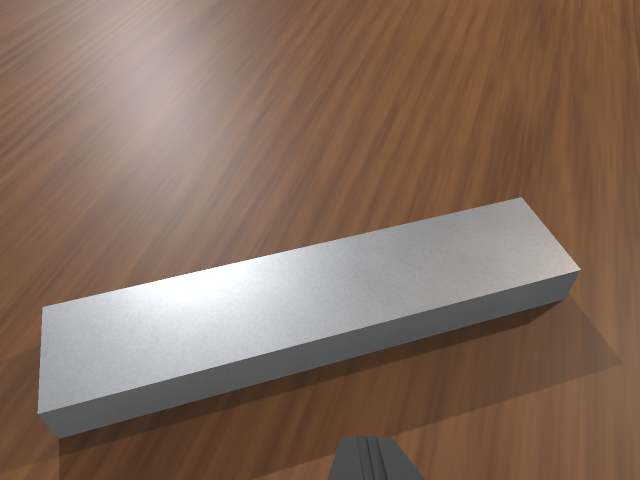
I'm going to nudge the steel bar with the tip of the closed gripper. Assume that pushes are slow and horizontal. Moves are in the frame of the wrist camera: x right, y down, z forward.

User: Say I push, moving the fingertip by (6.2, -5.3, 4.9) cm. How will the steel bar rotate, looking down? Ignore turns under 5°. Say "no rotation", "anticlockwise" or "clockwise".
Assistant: anticlockwise

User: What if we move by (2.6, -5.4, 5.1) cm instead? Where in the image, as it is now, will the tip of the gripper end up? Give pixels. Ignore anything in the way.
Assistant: (434, 215)
